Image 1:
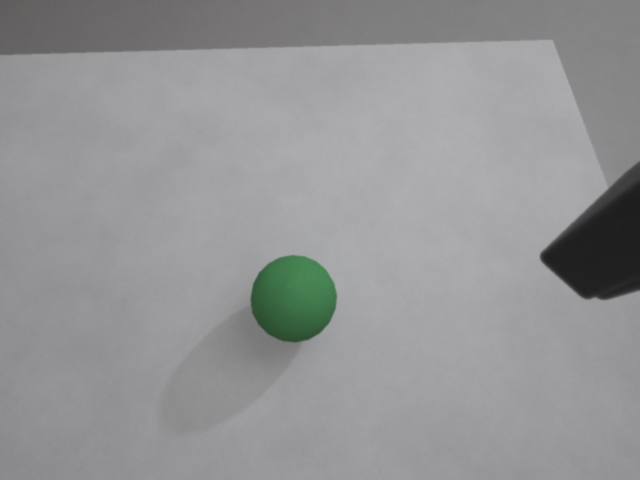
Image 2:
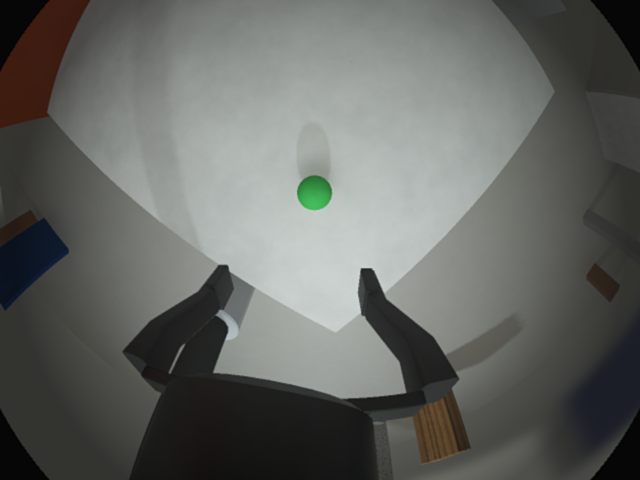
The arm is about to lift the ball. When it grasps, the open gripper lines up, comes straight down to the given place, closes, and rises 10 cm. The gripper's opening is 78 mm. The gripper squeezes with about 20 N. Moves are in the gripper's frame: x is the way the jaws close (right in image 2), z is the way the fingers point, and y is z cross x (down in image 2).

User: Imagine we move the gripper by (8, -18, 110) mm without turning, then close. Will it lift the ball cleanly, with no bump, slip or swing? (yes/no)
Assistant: no

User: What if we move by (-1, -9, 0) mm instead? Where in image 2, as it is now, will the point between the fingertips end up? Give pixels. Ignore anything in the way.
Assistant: (290, 267)

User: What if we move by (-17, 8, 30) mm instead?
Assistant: (275, 263)

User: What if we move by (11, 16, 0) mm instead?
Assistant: (311, 301)

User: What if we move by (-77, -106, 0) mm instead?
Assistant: (150, 110)

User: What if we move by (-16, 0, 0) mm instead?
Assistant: (266, 279)

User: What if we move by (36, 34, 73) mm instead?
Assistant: (342, 262)

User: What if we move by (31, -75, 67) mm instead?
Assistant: (342, 141)

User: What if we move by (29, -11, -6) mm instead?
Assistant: (344, 271)
